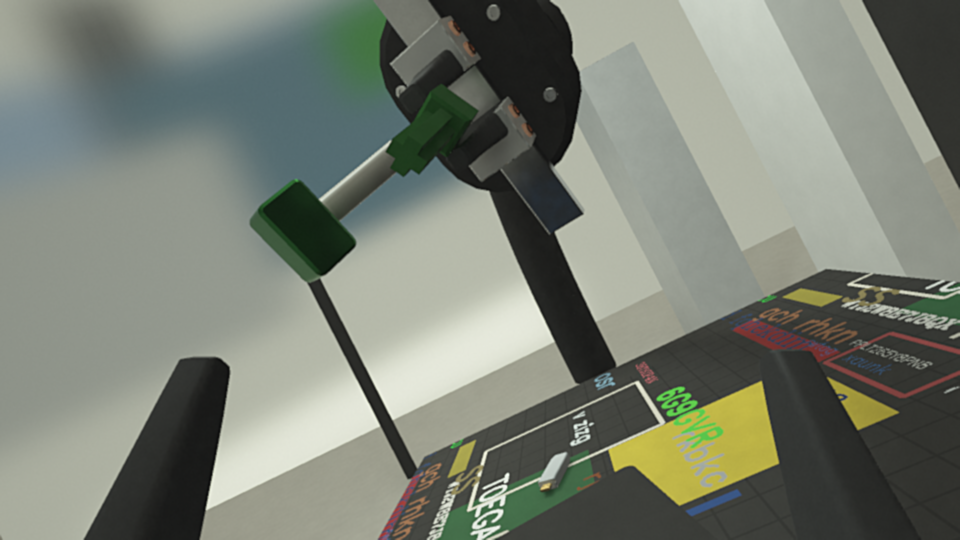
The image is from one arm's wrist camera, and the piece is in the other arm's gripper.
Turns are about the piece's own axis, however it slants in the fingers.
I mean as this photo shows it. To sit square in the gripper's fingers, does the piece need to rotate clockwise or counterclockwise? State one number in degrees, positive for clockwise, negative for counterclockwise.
19
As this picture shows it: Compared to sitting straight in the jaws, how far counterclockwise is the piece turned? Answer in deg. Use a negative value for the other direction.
19
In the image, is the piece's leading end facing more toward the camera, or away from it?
toward
